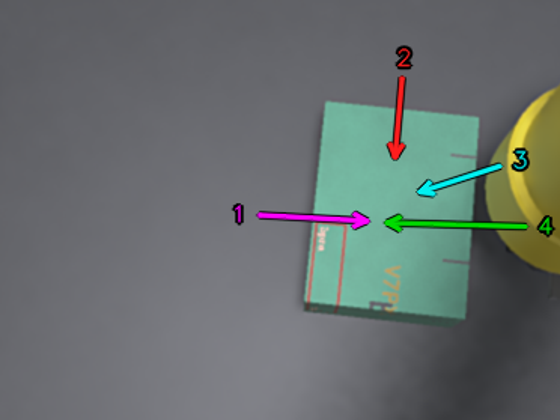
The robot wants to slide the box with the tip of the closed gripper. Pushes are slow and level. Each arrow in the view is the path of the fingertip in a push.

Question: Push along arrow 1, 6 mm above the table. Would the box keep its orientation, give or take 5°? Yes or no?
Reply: Yes
